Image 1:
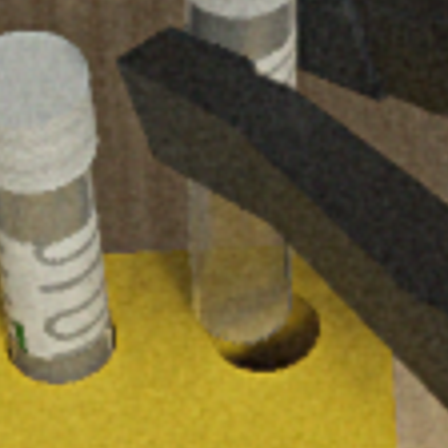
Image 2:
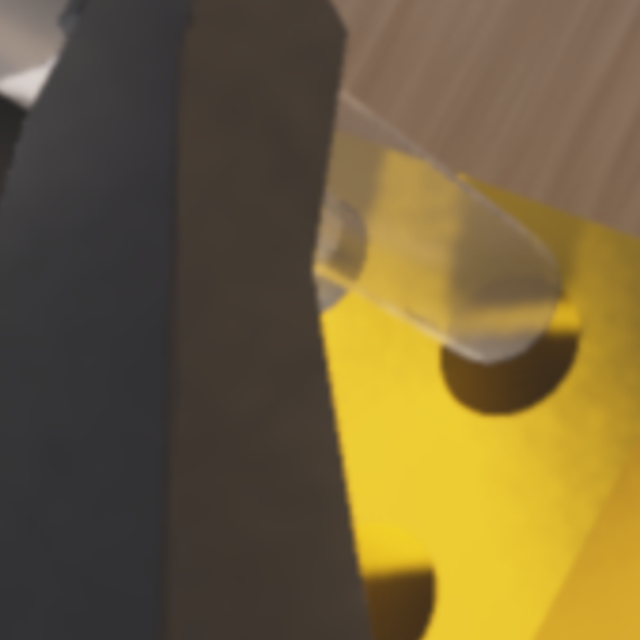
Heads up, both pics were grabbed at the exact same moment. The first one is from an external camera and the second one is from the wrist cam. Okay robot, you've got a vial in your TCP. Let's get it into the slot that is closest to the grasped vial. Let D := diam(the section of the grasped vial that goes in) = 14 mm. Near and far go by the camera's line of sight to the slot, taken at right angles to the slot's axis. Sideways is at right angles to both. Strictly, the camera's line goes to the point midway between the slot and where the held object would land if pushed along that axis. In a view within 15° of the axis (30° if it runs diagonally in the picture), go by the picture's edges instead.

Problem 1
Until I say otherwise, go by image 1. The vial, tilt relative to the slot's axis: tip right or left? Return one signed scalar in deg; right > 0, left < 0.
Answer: -2
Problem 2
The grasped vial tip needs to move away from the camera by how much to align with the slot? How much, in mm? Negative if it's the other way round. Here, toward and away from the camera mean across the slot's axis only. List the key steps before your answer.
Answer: Image 1: tip at (242, 303), slot at (265, 329)
Image 2: tip at (500, 295), slot at (508, 345)
Let g be the gap along the axis, d the offset away from image 1's camera, and s the offset to the right in image 1
s ≈ -2.8 mm
In image 1 it looks 4.1 mm out along the axis: 0.62 g + 0.79 d = 4.1
In image 2 it looks 2.7 mm across the axis (right is positive): 0.92 d + 0.4 s = 2.7
Solving: g = 1.3 mm, d = 4.2 mm
Answer: -4.2
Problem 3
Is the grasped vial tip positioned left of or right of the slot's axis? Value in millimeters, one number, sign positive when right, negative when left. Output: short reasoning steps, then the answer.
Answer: Tip at (242, 303), slot at (265, 329)
Gap along the axis ≈ 1.2 mm
Pushed straight in, it lands at (242, 308)
Its miss has a component of 20.4 px left
Scale that way ≈ 7.17 px/mm
Offset = 20.4 / 7.17 = 2.8 mm
Answer: -2.8
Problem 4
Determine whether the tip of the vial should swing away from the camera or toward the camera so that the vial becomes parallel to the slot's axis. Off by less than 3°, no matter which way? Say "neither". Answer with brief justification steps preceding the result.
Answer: If it were straight, the vial would be seen about 39° from end-on
It's seen about 29° from end-on
Its tail end leans 39 - 29 = 10° toward the camera, so its tip points away from the camera
Answer: toward
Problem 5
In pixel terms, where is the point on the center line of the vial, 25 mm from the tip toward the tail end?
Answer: (241, 213)
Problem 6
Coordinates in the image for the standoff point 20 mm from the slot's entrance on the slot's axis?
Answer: (257, 240)
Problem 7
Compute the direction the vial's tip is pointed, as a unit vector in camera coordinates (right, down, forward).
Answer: [-0.10, 0.54, 0.84]
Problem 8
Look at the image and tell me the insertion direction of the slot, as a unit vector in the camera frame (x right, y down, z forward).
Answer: [-0.03, 0.66, 0.75]
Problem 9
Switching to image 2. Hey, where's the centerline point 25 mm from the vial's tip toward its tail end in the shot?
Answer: (382, 218)
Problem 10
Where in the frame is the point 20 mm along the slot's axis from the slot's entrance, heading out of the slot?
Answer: (425, 254)
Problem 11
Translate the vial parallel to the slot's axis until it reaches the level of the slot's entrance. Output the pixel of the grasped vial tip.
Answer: (504, 300)
